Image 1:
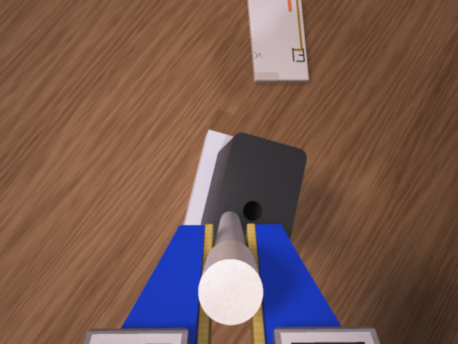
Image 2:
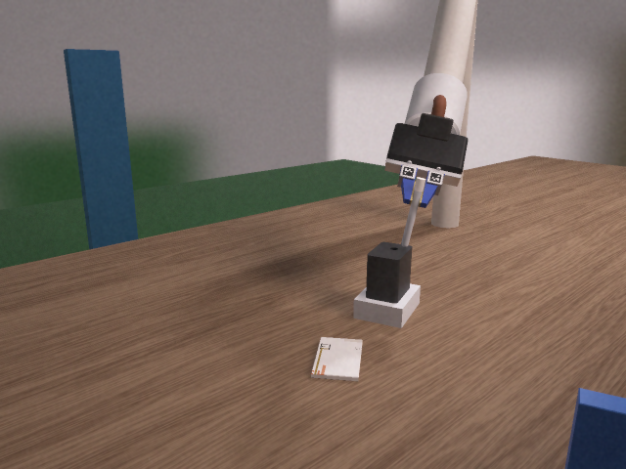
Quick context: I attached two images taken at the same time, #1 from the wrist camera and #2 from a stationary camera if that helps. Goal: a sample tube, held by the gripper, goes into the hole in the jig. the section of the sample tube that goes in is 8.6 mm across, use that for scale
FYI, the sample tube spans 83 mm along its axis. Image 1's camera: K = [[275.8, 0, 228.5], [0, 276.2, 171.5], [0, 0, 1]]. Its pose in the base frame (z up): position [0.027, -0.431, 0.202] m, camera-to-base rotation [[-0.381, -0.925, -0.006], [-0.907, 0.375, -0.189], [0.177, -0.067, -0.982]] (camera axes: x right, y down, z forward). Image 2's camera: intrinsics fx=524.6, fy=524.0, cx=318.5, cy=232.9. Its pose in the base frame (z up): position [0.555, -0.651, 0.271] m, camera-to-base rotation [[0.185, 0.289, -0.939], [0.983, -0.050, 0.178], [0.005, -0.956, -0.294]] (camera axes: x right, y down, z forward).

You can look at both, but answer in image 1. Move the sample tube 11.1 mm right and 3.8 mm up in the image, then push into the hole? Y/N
No. Tilt the sample tube's back end 10 degrees right, pivoting on its tip. Then make that move, and push it straight in.
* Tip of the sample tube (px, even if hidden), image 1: x=230, y=219
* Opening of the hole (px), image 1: x=252, y=210
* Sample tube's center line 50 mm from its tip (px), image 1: x=230, y=244
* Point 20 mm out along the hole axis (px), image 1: x=265, y=214
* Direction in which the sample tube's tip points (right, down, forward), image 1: [0.00, 0.03, 1.00]
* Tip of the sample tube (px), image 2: x=403, y=247
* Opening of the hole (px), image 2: x=394, y=248
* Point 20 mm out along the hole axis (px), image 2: x=394, y=232
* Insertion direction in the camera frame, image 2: [0.00, 0.96, 0.29]
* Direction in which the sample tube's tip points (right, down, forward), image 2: [-0.19, 0.94, 0.29]
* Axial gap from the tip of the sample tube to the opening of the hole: 1.3 mm
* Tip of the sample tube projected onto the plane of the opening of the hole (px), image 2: x=403, y=248
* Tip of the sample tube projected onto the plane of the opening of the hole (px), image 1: x=229, y=219
